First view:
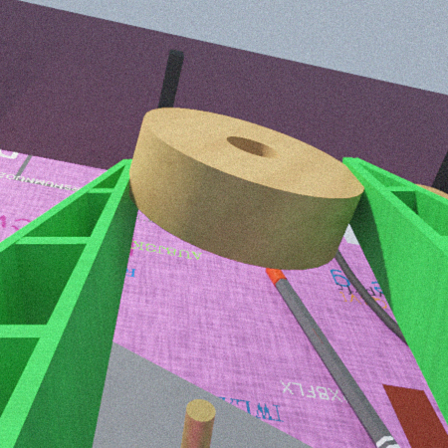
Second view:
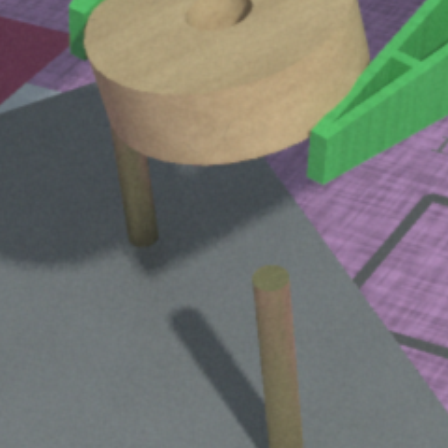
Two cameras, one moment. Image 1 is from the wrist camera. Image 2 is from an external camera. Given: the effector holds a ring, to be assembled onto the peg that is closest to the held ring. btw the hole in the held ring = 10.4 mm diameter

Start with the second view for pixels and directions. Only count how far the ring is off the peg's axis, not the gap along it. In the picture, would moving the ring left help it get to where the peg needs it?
No
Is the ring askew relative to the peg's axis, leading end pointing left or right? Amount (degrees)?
right, 8°
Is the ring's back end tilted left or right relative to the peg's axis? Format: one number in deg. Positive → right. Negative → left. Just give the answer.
-8
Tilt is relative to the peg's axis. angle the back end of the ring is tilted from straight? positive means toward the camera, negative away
-5°
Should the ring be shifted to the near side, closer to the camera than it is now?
No
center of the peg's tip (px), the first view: (200, 410)
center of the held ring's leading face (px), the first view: (231, 211)
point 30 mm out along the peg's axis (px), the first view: (219, 292)
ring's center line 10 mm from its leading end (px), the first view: (247, 163)
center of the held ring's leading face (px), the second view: (238, 81)
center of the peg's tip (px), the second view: (270, 277)
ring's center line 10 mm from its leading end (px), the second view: (224, 29)
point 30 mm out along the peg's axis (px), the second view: (258, 148)
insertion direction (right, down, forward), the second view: [-0.01, 0.71, 0.71]
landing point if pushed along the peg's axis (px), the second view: (259, 288)
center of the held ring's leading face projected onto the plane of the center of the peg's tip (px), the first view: (202, 399)
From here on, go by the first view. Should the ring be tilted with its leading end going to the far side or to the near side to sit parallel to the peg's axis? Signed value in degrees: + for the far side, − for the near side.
2
